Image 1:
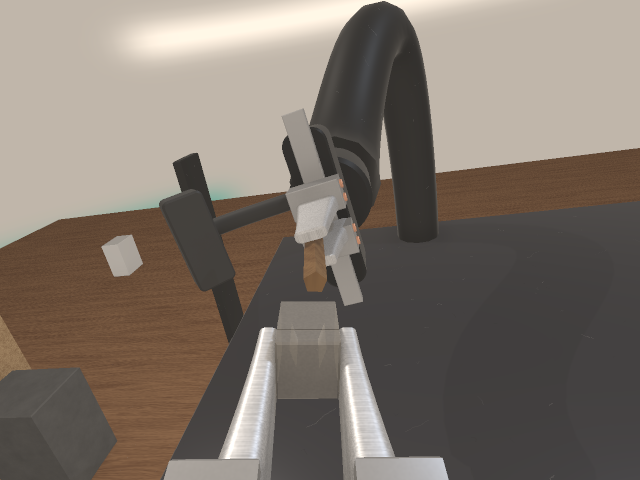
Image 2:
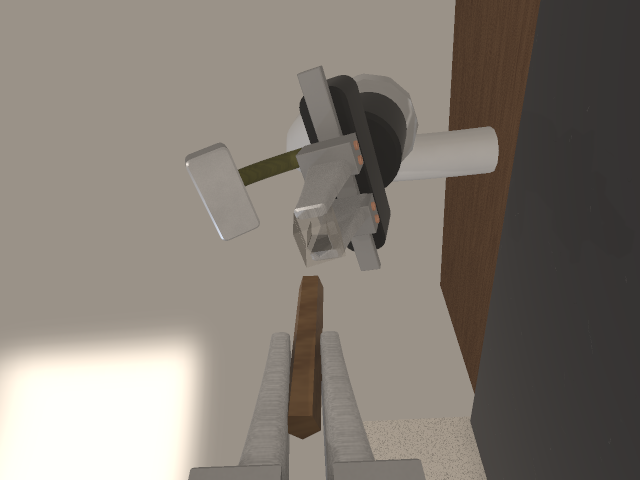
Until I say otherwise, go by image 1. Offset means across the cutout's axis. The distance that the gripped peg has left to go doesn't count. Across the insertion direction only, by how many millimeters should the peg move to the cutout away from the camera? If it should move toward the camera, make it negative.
+5 mm
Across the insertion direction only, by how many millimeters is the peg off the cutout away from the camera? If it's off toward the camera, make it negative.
-5 mm
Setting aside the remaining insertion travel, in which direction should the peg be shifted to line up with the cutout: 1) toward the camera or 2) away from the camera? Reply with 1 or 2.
2
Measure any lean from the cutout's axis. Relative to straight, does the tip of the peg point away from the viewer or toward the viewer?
away
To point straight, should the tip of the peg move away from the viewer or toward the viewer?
toward
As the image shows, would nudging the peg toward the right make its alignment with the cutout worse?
Yes
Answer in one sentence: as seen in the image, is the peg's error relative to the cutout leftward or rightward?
Its error is rightward.
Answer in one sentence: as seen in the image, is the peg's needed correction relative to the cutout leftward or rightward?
Its needed correction is leftward.
